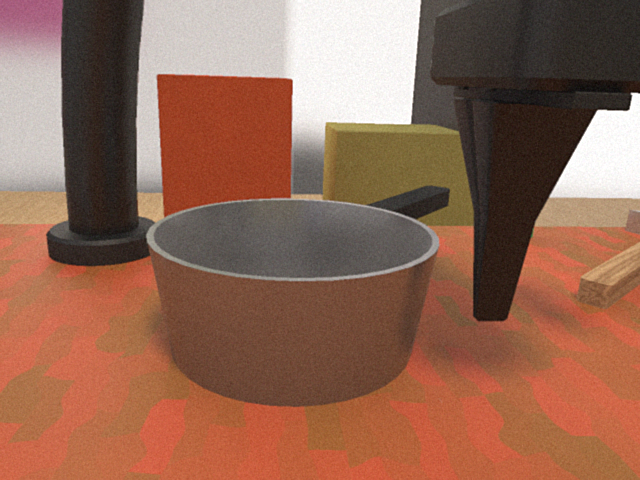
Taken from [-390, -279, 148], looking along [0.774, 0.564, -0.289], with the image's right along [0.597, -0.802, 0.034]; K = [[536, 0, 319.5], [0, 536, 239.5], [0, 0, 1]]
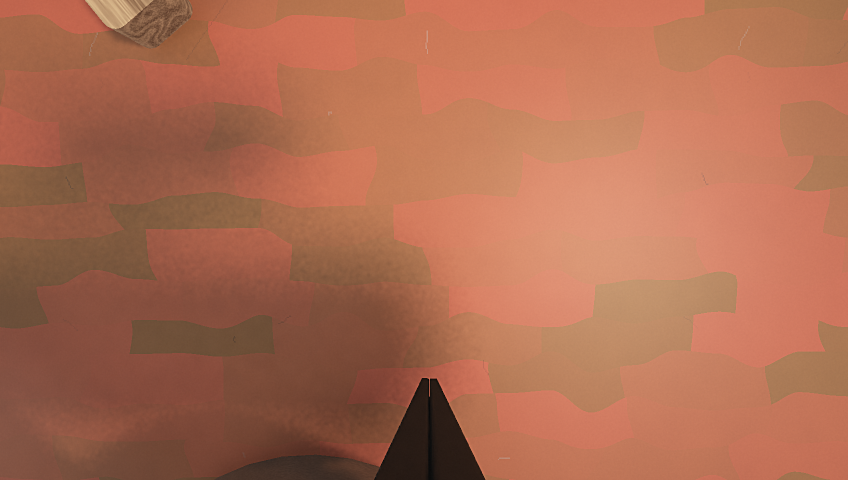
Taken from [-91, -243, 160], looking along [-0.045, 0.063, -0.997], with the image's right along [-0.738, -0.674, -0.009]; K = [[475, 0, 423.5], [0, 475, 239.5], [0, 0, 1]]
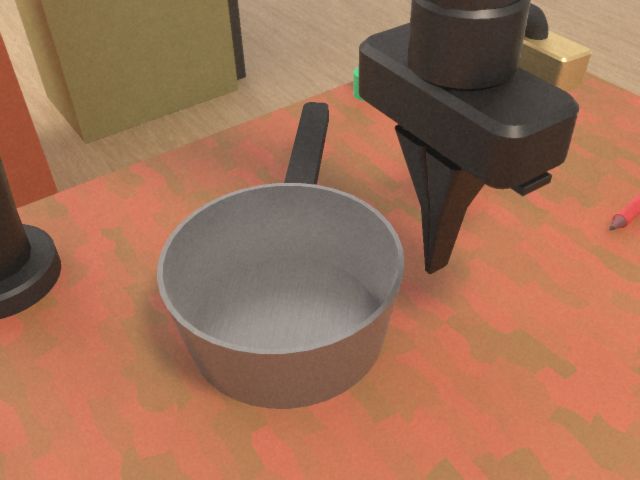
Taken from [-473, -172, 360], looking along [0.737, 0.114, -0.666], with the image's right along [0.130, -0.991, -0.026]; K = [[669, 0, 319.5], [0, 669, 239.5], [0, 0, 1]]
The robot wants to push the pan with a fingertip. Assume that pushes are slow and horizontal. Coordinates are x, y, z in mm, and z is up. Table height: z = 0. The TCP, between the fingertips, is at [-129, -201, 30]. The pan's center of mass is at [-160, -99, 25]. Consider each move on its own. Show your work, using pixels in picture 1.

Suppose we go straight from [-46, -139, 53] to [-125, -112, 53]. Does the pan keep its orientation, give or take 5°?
Center of mass: [300, 295]
Path: [448, 225] to [355, 242]
Looking along the push, its line passes 2 mm left of the center of mass.
That leaves almost no lever to turn it.
Answer: Yes.

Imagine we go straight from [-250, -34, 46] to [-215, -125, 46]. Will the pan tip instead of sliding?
Center of mass: [300, 295]
Path: [94, 275] to [272, 301]
The push is 46 mm up, and the edge of the base is 64 mm past the center of mass.
Tipping takes table friction over about 1.4, and most tables have less.
Answer: No

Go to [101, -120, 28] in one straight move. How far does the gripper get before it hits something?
Path of the gripper's tip: [489, 320] to [491, 217]
Height above the table: 30 mm to 28 mm
Nothing is in the way.
Answer: All the way

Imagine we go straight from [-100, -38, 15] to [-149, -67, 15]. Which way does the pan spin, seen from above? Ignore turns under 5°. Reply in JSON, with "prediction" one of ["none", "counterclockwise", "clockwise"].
Center of mass: [300, 295]
Path: [286, 263] to [272, 292]
Looking along the push, its line passes 21 mm right of the center of mass.
Pushing on the right turns it counterclockwise.
Answer: {"prediction": "counterclockwise"}

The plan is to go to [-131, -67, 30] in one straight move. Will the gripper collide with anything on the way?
Path of the gripper's tip: [489, 320] to [289, 263]
Height above the table: 30 mm to 30 mm
After 19 mm, a finger hits the pan at [437, 241].
Answer: Yes

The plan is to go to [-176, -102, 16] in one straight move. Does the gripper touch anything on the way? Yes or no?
Path of the gripper's tip: [489, 320] to [287, 319]
Height above the table: 30 mm to 16 mm
After 18 mm, a finger hits the pan at [436, 245].
Answer: Yes
